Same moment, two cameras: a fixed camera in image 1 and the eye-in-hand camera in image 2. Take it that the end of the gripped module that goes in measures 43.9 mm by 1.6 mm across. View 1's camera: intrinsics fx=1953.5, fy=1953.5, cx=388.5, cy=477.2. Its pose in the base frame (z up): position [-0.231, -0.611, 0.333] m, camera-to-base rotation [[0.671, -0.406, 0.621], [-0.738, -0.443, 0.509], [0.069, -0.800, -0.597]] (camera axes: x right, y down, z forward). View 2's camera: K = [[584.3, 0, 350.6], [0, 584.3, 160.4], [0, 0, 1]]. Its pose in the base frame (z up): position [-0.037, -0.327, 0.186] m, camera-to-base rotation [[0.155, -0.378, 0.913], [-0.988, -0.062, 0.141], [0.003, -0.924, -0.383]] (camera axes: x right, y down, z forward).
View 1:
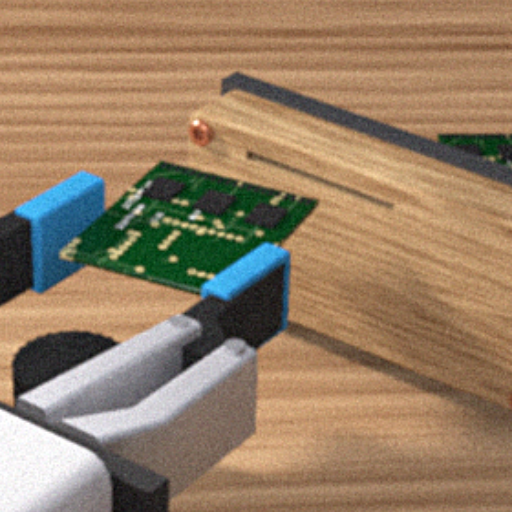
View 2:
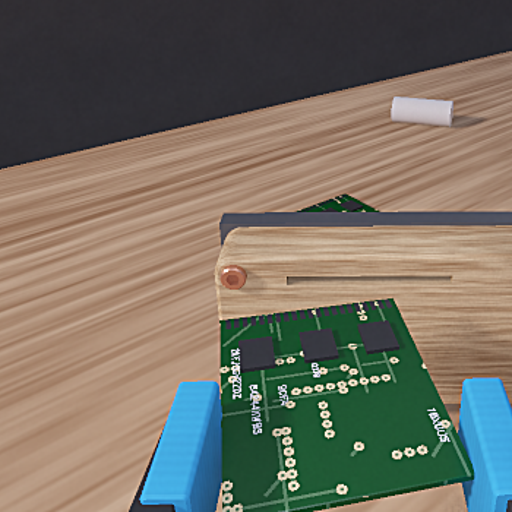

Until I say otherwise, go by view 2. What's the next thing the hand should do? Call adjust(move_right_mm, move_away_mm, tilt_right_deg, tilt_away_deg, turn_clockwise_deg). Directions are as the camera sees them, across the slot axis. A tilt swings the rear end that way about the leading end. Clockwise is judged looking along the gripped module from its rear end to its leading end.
adjust(15.9, -0.6, -11, 0, 0)
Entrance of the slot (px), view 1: (318, 181)
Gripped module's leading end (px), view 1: (239, 182)
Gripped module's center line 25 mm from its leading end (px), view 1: (196, 225)
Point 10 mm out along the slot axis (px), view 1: (296, 196)
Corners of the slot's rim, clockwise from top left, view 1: (246, 149), (393, 204), (393, 214), (246, 159)
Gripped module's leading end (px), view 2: (308, 310)
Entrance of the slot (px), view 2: (369, 280)
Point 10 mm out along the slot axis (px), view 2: (371, 302)
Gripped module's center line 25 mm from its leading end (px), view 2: (326, 381)
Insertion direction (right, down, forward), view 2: [-0.02, -0.38, 0.92]
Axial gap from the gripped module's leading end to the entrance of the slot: 12.4 mm
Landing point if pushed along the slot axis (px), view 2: (311, 282)
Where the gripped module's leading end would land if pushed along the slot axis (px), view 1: (267, 164)

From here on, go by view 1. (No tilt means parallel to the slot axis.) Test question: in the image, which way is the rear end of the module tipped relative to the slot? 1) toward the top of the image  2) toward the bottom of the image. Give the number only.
2

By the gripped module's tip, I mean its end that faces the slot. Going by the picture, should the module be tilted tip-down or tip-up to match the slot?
tip-down

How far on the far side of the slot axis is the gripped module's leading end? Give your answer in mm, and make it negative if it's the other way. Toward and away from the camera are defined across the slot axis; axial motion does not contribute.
11.9

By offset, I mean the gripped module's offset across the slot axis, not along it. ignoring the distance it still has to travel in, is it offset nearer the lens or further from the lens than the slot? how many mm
further from the lens, 11.9 mm
